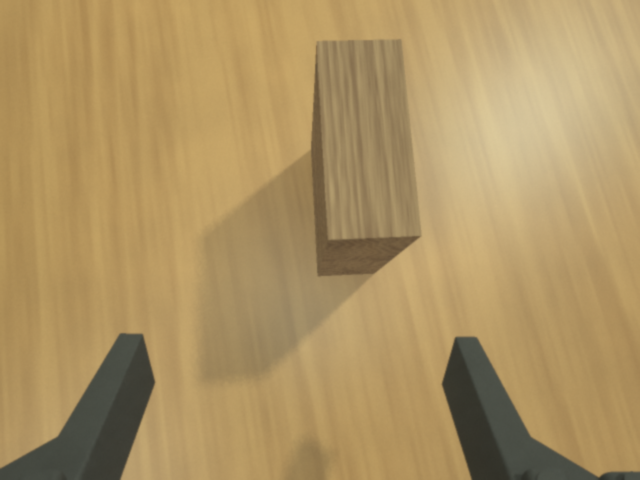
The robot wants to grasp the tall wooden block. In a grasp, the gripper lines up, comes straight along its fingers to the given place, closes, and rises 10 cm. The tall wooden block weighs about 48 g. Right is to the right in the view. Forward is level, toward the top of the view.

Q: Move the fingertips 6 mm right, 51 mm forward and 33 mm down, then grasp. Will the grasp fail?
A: No.
